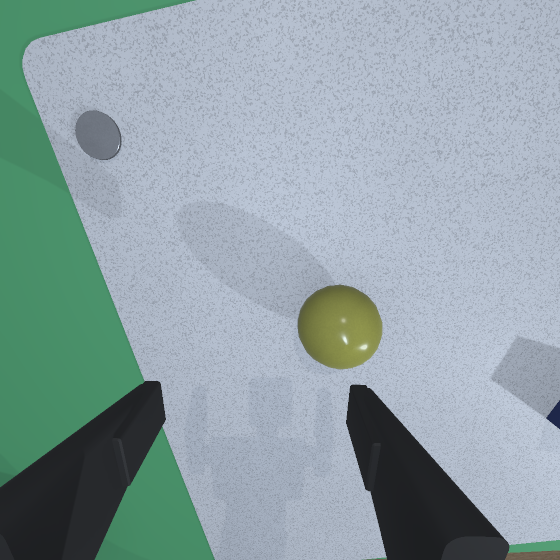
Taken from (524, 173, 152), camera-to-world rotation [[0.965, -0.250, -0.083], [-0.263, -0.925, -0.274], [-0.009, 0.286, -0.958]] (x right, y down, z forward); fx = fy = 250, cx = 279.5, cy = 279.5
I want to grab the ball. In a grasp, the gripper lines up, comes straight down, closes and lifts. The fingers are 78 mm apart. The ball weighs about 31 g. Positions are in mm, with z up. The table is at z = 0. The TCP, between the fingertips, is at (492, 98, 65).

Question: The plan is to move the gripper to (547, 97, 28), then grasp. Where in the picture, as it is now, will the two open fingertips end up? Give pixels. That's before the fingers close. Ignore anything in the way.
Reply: (288, 329) and (429, 332)

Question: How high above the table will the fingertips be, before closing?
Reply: 28 mm

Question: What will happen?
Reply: It's held firmly, and lifts cleanly.

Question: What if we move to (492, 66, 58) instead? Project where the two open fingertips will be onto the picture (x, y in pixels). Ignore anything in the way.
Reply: (196, 442) and (356, 445)

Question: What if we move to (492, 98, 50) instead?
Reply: (178, 377) and (339, 380)

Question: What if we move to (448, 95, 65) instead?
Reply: (75, 426) and (251, 429)

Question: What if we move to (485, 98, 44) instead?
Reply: (170, 371) and (323, 374)
